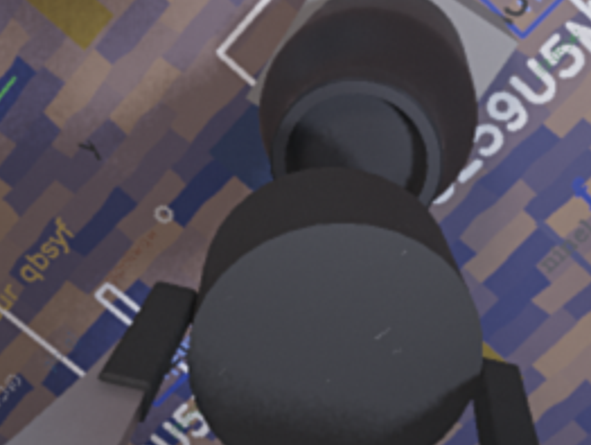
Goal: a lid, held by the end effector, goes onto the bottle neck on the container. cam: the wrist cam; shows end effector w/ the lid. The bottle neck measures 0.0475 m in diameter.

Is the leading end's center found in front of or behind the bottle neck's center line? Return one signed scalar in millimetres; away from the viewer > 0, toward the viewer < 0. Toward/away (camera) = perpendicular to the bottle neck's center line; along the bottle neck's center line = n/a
7.0

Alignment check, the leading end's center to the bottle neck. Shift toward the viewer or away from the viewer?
toward

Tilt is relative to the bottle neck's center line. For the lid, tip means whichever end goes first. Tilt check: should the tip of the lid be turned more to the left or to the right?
right

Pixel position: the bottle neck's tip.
(356, 163)

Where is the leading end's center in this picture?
(329, 284)

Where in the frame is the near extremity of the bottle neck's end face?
(376, 83)

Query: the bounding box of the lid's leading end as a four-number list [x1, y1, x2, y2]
[203, 167, 452, 392]

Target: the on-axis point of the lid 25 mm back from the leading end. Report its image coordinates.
(336, 351)

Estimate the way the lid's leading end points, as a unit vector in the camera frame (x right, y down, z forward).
[-0.11, -0.29, 0.95]

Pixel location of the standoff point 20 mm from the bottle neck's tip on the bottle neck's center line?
(349, 187)

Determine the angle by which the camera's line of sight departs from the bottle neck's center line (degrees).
18 degrees

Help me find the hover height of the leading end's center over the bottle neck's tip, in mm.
60.0 mm

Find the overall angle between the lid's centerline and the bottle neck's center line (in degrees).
9 degrees
